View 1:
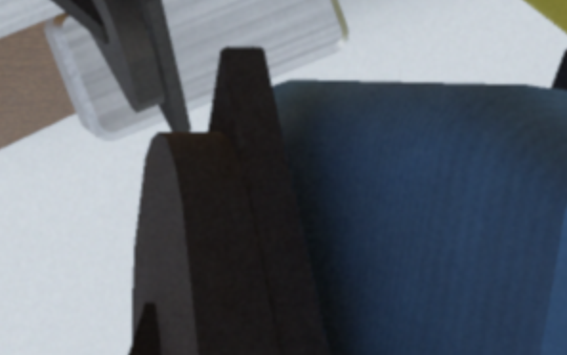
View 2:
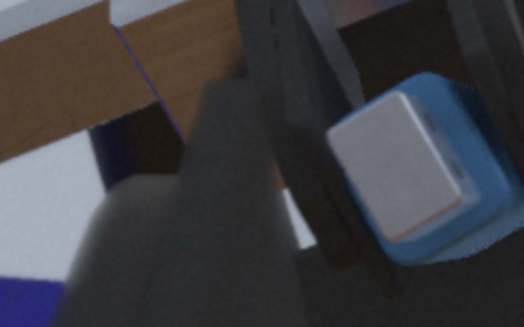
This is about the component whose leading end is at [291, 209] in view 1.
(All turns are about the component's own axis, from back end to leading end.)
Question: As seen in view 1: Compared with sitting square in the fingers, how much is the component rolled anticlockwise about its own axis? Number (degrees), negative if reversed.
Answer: -9
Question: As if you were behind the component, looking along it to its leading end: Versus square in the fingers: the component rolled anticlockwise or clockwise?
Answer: clockwise
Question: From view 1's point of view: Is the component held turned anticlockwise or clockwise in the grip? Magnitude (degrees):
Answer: clockwise, 9 degrees
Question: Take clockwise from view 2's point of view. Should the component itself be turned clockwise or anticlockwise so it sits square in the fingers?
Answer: clockwise
